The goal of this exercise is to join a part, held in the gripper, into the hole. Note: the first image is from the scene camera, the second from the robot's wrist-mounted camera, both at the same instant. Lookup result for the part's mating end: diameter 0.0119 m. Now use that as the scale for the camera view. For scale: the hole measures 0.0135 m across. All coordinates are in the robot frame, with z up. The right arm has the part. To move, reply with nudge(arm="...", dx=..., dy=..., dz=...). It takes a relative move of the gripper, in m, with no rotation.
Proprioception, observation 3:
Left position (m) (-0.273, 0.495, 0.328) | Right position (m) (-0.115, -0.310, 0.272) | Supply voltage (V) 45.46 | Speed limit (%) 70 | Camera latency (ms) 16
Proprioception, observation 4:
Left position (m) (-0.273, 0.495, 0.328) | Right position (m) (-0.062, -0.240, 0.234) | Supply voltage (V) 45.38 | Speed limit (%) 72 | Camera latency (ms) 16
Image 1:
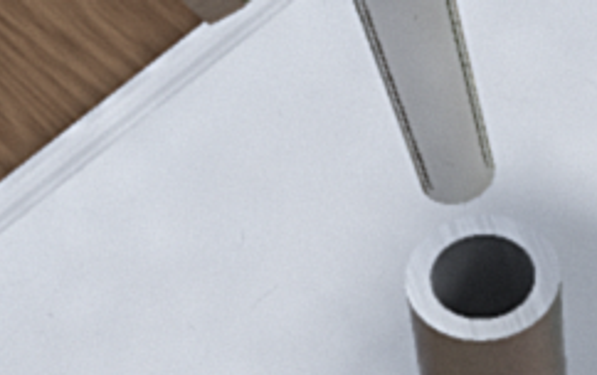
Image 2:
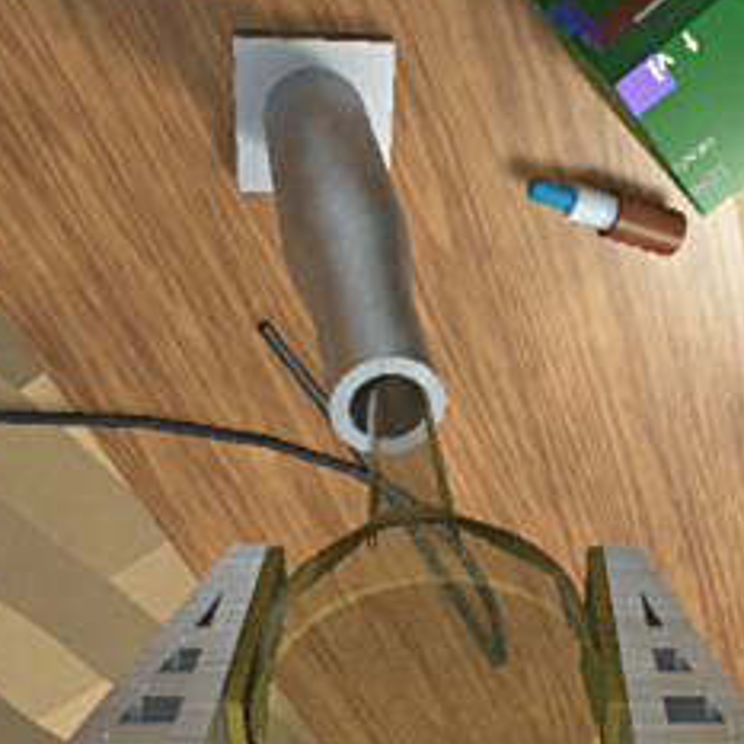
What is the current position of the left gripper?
(-0.273, 0.495, 0.328)
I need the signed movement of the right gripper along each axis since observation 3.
(0.053, 0.070, -0.038)
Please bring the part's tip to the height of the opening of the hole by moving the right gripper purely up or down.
nudge(arm="right", dx=0.000, dy=0.000, dz=-0.011)
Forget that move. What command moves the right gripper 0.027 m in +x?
nudge(arm="right", dx=0.027, dy=0.000, dz=0.000)
